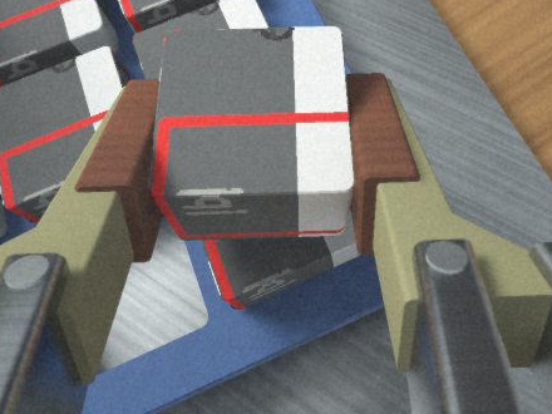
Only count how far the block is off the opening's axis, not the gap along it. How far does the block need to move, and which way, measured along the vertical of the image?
20.5 mm toward the bottom

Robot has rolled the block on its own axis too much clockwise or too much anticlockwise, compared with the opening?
clockwise

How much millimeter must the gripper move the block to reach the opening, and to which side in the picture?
33.3 mm to the left

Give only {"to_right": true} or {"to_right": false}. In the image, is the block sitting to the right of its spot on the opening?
{"to_right": true}

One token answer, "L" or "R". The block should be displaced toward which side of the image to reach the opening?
L

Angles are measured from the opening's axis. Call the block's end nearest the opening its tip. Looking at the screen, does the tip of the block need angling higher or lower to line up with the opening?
Higher

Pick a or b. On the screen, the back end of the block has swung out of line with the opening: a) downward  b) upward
b

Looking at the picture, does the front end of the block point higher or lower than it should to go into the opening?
lower

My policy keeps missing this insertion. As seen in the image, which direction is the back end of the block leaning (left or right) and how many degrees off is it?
Right, 5.3 degrees
